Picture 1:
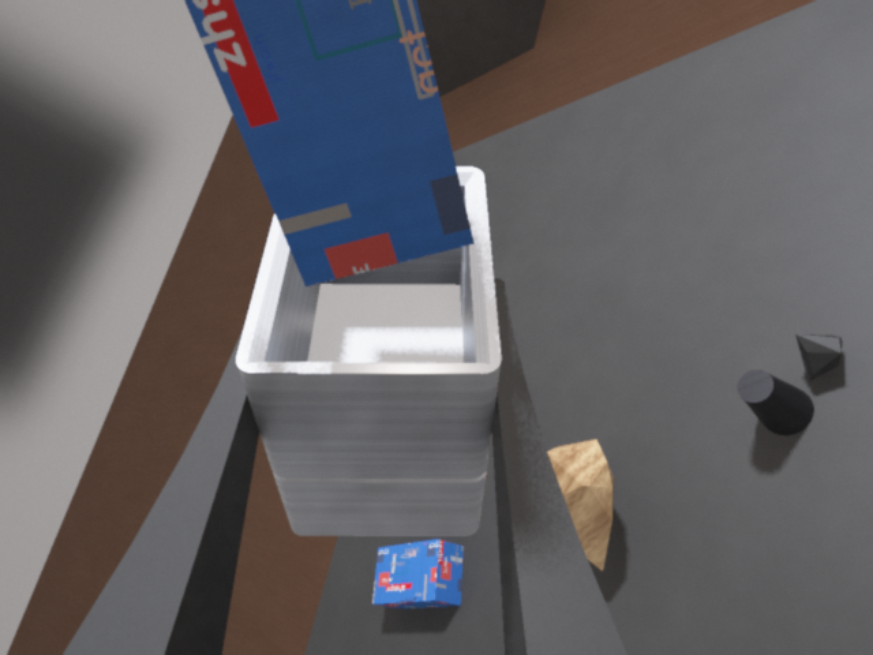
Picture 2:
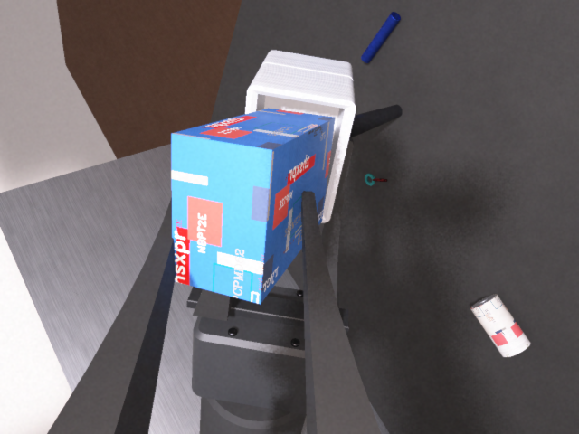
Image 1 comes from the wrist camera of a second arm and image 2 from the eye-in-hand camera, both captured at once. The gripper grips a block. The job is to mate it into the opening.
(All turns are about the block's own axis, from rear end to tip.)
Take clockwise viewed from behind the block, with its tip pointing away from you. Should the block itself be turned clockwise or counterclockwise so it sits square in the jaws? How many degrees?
counterclockwise, 4°
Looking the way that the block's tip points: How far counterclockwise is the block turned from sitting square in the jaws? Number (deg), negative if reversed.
-4
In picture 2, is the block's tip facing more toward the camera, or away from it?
away
